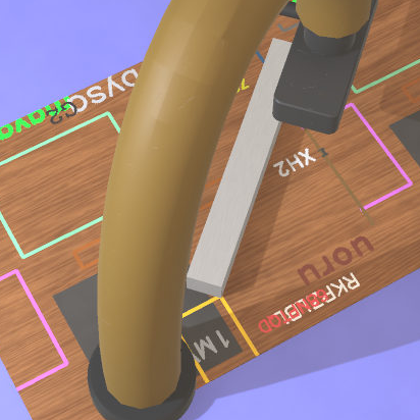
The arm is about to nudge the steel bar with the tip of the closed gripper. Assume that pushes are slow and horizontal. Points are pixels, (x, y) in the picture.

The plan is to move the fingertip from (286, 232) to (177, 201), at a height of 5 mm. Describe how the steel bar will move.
It slides, and turns clockwise by about 30° (seen from above).

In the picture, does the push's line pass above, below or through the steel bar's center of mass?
Below it

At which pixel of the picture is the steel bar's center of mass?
(248, 161)

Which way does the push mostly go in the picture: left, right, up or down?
left
